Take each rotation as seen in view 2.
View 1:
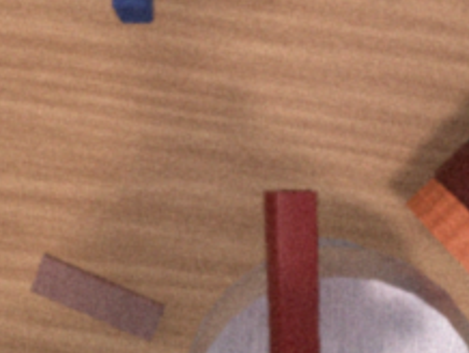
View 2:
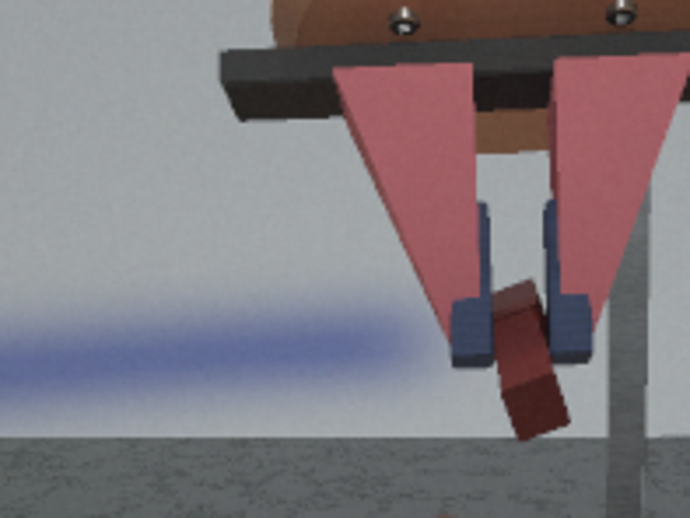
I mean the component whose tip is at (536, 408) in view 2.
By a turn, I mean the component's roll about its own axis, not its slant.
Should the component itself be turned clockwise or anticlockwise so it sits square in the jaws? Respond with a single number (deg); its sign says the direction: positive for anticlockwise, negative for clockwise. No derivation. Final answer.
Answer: -19
